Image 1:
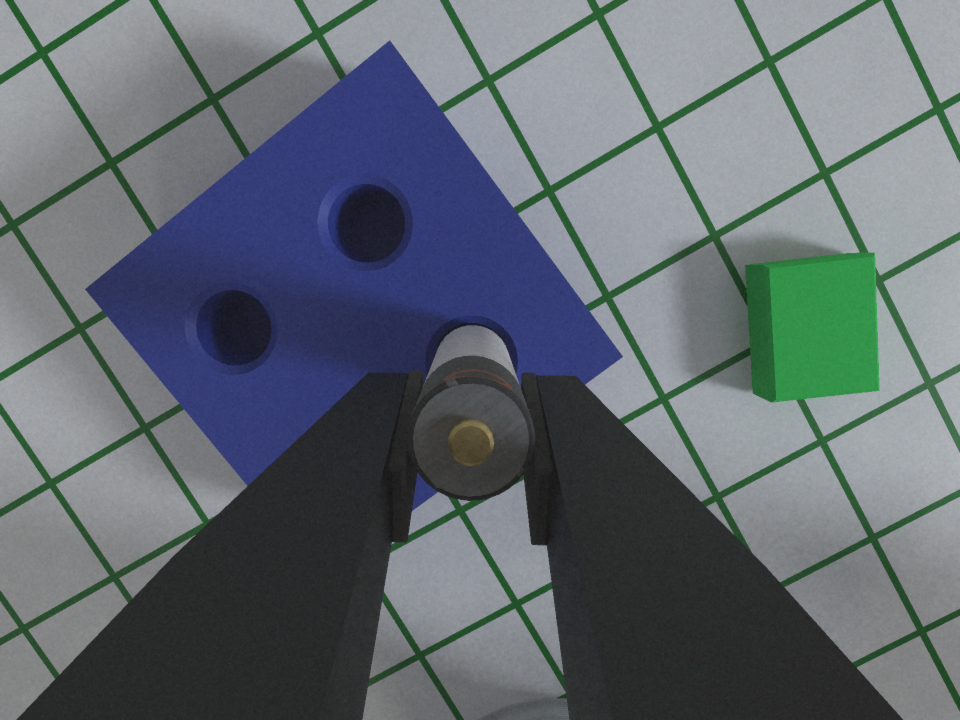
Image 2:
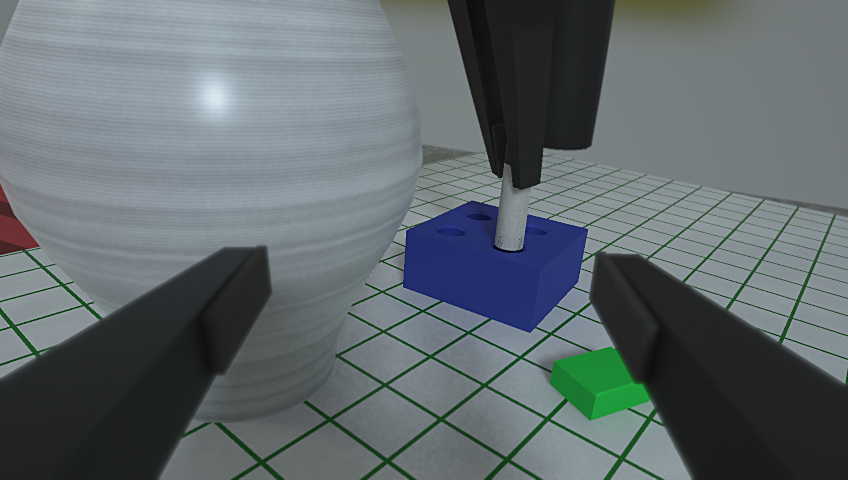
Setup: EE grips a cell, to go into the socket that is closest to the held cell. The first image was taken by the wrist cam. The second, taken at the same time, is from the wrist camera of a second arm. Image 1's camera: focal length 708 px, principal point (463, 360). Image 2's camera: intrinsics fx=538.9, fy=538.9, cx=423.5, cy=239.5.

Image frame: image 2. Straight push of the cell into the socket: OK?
Yes. It's lined up and straight, so push it straight in.
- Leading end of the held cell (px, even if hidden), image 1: (472, 361)
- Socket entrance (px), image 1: (471, 361)
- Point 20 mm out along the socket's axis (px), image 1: (470, 386)
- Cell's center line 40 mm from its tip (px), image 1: (471, 428)
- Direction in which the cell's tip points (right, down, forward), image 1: [0.02, -0.14, 0.99]
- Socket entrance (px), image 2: (508, 246)
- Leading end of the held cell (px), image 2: (508, 245)
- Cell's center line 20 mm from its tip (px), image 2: (515, 194)
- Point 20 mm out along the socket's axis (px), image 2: (515, 194)
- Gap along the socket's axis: 0.2 mm
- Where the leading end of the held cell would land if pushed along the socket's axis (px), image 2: (508, 246)
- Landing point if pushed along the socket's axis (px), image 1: (472, 361)
